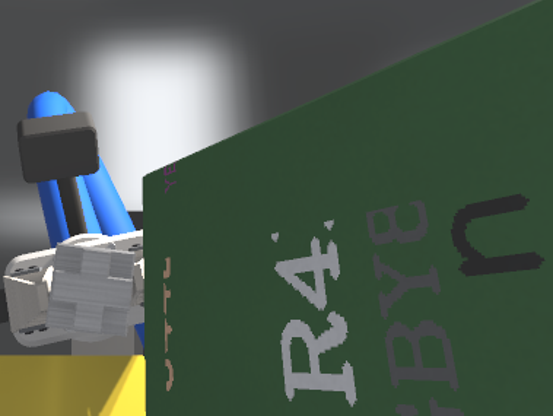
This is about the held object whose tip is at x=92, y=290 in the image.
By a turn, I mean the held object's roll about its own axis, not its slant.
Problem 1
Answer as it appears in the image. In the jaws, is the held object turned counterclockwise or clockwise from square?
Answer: clockwise
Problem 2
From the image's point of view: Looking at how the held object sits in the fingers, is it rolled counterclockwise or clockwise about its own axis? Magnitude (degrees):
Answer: clockwise, 18°
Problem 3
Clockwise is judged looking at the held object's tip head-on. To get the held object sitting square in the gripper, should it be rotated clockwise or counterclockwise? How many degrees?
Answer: counterclockwise, 18°
